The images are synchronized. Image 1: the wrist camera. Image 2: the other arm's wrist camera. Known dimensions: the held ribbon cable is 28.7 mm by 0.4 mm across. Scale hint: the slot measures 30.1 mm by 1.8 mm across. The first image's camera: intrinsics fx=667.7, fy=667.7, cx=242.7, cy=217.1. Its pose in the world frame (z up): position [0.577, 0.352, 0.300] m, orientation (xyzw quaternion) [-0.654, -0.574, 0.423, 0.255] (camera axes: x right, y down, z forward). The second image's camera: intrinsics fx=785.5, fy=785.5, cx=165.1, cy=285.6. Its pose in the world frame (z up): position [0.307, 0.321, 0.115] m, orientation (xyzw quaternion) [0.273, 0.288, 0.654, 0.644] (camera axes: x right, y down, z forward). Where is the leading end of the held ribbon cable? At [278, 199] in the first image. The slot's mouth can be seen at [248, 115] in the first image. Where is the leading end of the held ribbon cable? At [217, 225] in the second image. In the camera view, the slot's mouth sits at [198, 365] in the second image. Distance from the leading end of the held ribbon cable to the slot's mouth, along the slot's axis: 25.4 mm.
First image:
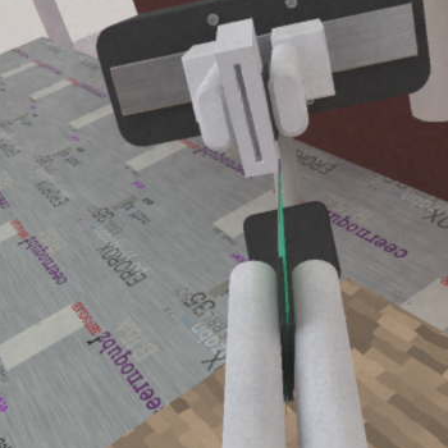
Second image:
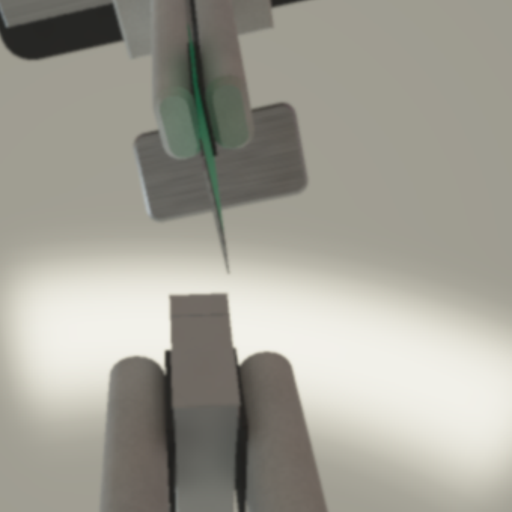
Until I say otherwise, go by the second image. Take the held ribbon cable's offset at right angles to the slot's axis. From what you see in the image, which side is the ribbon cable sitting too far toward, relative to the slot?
The right

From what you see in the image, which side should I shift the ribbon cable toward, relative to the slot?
The left

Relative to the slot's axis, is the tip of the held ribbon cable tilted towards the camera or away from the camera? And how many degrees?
away, 2°

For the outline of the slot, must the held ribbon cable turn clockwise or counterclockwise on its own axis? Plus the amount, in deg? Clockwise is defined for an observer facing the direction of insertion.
counterclockwise, 11°

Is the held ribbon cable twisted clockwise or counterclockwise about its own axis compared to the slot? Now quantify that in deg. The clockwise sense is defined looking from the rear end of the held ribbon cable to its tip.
clockwise, 11°

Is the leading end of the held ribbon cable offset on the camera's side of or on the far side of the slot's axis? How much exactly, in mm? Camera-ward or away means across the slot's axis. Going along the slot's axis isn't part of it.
camera's side, 12.6 mm
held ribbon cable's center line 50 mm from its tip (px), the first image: [285, 343]
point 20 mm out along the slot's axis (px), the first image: [248, 149]
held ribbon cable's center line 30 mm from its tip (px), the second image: [206, 136]
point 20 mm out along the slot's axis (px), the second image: [193, 291]
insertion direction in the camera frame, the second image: [0.02, 0.70, -0.71]
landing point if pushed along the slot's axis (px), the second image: [226, 317]
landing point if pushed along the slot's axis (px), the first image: [275, 152]

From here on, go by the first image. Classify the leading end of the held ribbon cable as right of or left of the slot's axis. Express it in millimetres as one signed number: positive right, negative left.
+7.3

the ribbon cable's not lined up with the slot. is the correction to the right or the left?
to the left
